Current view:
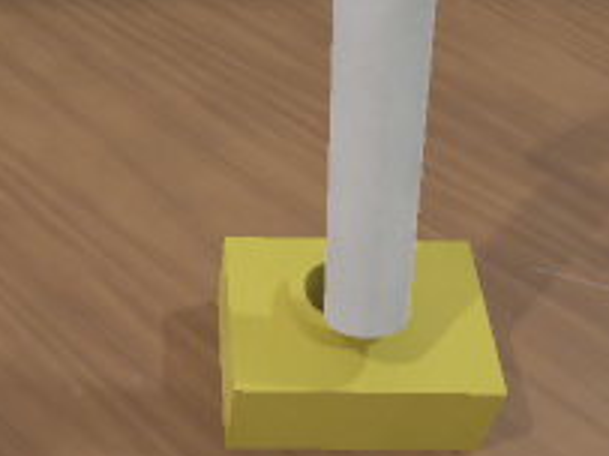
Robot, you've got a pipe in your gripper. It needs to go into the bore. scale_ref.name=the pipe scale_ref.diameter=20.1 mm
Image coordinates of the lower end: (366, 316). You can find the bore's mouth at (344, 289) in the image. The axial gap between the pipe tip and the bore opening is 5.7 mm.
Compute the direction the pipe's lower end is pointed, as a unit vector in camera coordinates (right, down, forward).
[0.06, 0.82, 0.57]

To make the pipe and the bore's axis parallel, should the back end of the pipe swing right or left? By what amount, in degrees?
11° right

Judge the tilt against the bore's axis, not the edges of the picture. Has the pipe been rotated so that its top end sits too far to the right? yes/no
no

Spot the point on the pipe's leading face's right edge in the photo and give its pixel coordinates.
(408, 319)

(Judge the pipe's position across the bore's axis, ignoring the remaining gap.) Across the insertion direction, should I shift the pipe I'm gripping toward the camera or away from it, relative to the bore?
I should shift it away from the camera.

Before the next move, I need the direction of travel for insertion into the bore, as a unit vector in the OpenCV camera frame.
[-0.04, 0.58, 0.81]

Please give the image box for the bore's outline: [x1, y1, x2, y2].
[304, 260, 385, 320]

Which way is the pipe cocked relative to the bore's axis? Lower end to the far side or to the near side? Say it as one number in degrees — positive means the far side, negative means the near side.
-17

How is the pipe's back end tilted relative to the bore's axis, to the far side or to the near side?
Far side

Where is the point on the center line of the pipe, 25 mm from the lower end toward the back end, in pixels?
(371, 220)

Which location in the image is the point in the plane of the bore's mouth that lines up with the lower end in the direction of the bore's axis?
(361, 331)

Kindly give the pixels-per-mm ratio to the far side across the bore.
2.9
